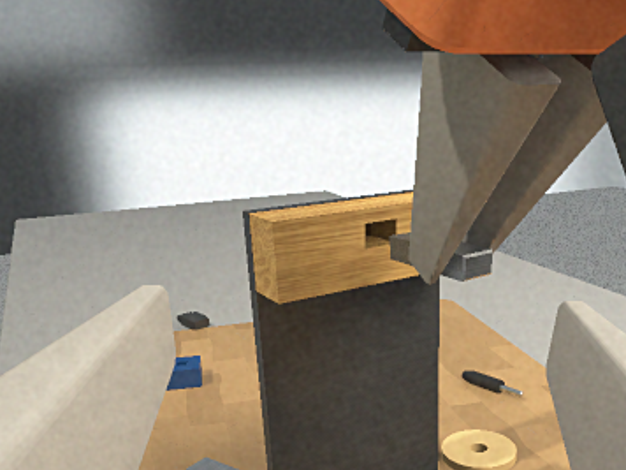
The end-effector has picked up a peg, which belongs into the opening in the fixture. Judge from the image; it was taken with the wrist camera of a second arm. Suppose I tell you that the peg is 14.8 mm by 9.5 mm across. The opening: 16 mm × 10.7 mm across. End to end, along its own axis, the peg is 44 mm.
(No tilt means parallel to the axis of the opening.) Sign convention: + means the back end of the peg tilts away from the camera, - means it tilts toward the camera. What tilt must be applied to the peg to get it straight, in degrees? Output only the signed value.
-3
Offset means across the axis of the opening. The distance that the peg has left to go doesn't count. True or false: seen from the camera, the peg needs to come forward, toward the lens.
True
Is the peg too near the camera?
No
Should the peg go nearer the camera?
Yes
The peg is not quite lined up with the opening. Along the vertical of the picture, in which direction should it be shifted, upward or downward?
Upward
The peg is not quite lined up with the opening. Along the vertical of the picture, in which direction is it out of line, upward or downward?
Downward
